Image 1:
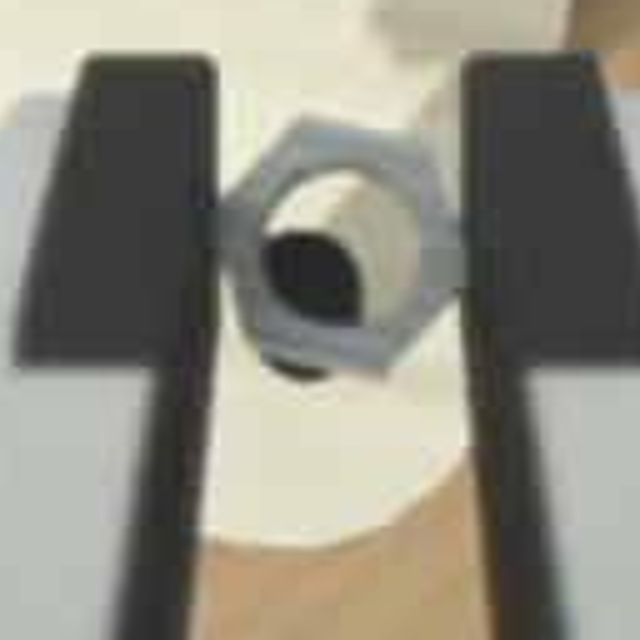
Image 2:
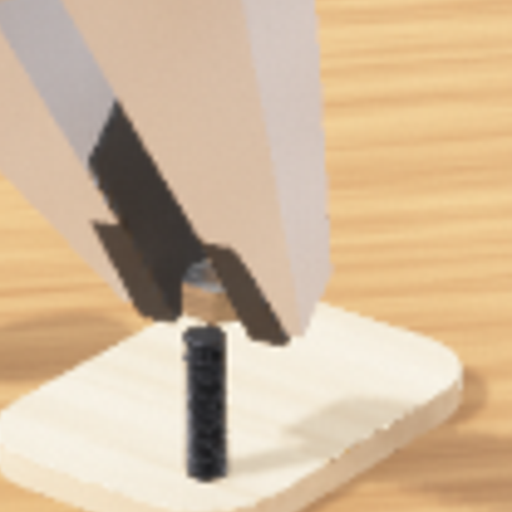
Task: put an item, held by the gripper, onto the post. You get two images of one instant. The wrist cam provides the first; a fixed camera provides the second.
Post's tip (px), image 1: (298, 293)
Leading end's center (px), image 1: (343, 253)
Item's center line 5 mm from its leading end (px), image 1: (339, 241)
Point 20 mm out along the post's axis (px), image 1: (288, 248)
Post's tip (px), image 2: (204, 332)
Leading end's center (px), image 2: (222, 309)
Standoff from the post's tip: 3.3 mm
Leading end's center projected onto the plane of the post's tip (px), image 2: (223, 331)
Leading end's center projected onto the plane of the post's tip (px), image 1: (343, 261)
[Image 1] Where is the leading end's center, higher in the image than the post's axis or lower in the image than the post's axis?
Higher
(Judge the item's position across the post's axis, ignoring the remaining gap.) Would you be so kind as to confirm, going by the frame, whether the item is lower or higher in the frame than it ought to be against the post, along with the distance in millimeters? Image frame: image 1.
Higher, 1.4 mm
